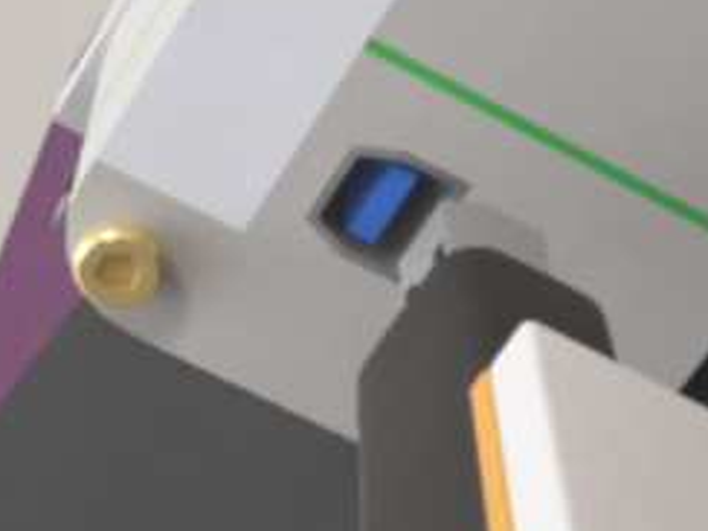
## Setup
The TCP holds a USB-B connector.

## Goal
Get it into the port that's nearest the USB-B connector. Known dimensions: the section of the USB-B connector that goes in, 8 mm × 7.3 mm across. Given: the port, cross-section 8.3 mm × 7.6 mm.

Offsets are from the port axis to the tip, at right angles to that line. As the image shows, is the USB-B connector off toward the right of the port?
Yes
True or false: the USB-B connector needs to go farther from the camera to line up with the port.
True
